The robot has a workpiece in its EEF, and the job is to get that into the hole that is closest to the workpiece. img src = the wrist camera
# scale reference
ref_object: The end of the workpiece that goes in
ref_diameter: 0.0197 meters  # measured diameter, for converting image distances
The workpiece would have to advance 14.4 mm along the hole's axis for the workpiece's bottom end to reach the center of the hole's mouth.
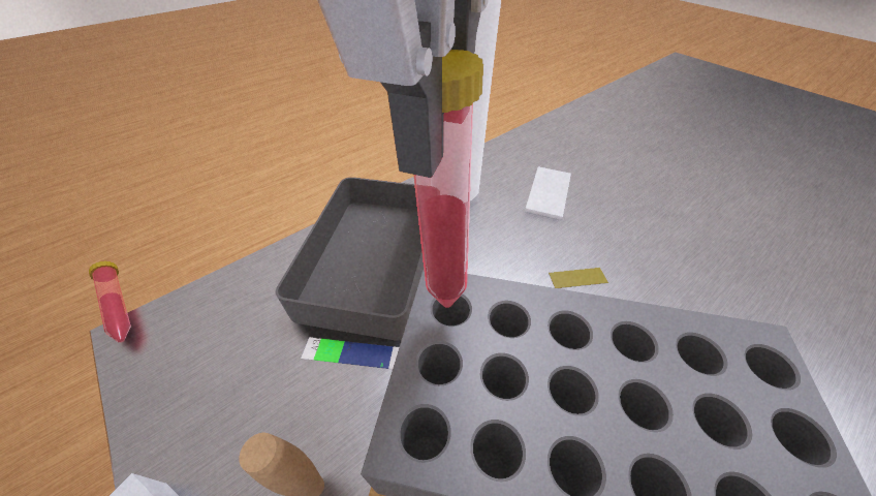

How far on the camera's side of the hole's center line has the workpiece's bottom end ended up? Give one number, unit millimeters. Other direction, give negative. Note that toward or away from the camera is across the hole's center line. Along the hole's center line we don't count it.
6.5
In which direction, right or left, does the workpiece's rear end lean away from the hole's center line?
left
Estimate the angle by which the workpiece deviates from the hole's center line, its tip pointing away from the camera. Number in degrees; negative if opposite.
-1
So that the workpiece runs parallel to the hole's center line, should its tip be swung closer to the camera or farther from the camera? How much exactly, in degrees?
1° farther
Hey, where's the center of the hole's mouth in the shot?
(451, 308)
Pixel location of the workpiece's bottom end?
(447, 303)
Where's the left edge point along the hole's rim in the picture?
(432, 307)
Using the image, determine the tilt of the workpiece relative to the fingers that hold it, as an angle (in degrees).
2
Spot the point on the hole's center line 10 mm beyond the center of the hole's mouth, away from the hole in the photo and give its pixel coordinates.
(451, 297)
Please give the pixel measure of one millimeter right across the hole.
1.8
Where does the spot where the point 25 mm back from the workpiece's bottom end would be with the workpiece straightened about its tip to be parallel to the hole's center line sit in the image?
(448, 273)
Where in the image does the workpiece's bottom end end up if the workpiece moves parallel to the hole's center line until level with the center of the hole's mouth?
(446, 318)
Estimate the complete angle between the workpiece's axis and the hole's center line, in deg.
2
